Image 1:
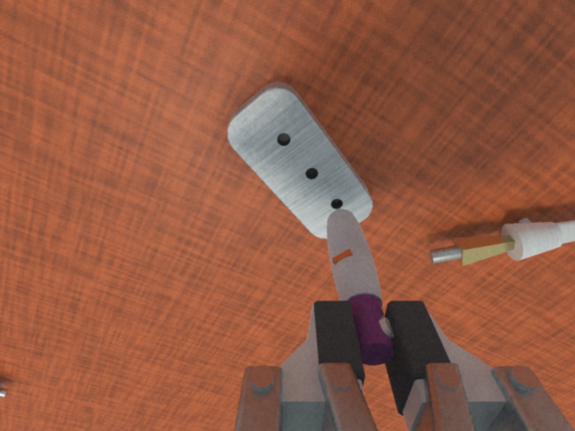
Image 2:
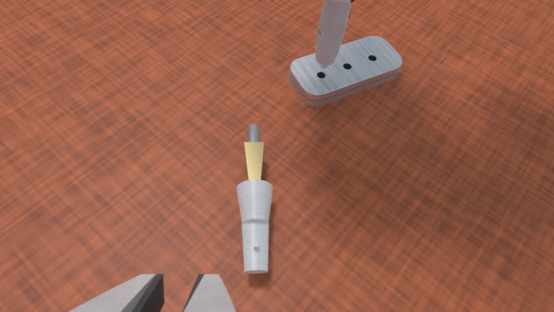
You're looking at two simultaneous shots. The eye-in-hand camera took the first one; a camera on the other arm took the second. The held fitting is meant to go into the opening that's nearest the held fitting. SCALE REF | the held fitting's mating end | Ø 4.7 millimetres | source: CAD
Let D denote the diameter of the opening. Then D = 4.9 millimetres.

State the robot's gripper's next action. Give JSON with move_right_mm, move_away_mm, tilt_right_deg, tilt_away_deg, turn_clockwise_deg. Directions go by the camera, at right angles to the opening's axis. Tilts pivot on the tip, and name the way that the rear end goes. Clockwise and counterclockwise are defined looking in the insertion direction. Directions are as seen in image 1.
{"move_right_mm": 0.0, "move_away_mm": 0.1, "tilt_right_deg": 0, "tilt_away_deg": 0, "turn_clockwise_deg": 0}
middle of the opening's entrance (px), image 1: x=336, y=203
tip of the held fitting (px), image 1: x=339, y=213
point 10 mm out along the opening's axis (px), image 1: x=340, y=217
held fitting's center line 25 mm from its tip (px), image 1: x=349, y=254
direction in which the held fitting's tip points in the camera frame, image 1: [-0.01, -0.55, 0.84]
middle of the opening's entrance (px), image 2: x=321, y=75
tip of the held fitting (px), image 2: x=323, y=65
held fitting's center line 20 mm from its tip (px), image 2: x=330, y=36
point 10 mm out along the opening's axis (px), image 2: x=324, y=61
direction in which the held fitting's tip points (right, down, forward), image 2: [-0.07, 0.54, 0.84]
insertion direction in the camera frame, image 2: [-0.06, 0.55, 0.83]
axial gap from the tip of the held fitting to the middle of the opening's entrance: 7.2 mm
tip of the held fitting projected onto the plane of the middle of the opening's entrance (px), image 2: x=321, y=75
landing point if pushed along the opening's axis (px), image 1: x=336, y=203
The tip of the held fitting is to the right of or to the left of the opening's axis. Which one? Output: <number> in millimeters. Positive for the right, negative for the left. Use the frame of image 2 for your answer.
+0.1
